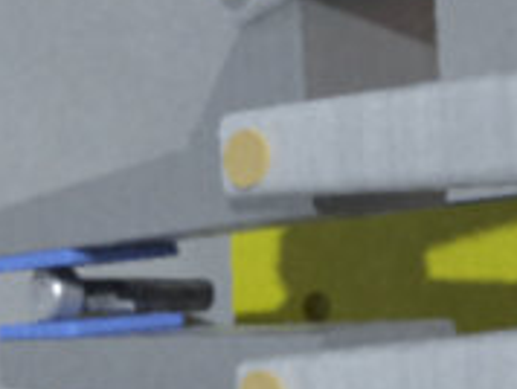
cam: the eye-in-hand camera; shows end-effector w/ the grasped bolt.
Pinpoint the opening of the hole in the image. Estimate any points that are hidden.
[316, 307]

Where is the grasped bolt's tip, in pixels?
[204, 295]

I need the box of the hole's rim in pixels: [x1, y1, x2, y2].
[302, 290, 329, 324]

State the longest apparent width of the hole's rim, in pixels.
34

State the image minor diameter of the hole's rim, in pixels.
27

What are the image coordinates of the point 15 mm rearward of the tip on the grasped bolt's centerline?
[91, 294]

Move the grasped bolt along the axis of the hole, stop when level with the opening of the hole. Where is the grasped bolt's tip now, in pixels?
[348, 288]

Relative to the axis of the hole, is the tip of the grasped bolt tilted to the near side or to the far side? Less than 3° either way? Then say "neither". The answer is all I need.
neither

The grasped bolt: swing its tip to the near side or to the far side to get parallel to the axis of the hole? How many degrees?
2° to the far side

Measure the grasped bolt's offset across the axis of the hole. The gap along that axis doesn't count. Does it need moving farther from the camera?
Yes.
